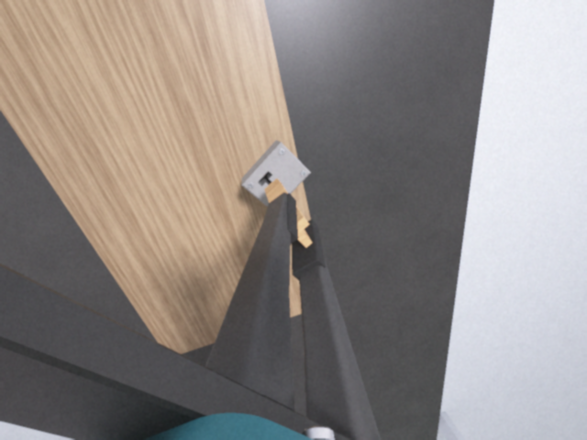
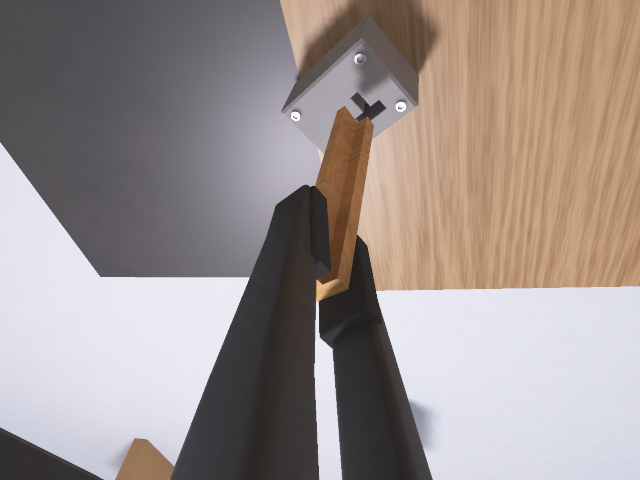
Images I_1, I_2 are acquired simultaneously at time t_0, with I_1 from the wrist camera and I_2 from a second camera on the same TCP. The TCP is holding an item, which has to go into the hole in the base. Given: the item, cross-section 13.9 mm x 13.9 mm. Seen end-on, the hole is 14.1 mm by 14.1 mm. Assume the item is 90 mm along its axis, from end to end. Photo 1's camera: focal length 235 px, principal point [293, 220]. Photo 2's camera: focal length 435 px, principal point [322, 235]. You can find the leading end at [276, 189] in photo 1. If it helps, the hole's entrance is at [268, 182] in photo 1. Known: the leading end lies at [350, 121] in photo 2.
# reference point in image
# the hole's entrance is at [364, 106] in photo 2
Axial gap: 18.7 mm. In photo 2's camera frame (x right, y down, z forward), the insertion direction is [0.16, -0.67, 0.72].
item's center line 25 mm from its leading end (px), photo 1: [280, 198]
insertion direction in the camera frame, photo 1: [-0.20, -0.37, 0.91]
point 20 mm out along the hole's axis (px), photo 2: [359, 128]
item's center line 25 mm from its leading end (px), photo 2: [343, 153]
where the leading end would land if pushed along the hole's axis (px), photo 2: [355, 101]
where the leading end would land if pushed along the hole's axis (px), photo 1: [273, 184]
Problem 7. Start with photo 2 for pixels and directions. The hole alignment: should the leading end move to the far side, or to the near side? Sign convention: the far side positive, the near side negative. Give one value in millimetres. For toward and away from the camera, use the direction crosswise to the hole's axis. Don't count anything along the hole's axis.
1.6
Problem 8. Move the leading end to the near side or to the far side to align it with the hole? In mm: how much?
1.6 mm to the far side
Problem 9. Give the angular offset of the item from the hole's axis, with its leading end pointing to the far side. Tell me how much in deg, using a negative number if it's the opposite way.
0
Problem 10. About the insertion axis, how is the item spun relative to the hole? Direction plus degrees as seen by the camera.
CW 6°
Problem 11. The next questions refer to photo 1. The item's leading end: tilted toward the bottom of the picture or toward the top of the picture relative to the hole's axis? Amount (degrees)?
0 degrees
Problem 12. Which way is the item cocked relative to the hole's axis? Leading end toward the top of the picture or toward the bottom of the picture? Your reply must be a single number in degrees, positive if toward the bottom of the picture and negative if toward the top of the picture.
0
